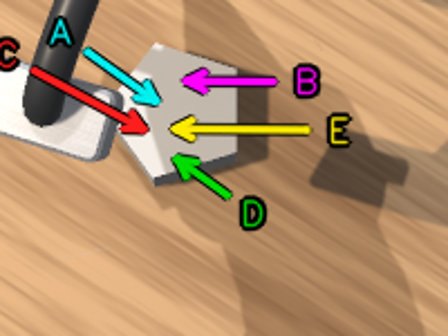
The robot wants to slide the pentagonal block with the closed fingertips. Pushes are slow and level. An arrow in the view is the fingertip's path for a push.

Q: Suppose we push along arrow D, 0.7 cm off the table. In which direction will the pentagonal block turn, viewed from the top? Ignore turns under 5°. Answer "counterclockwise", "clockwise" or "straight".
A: clockwise

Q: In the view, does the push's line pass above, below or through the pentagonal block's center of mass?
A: Below it

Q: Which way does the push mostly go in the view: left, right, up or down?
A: left
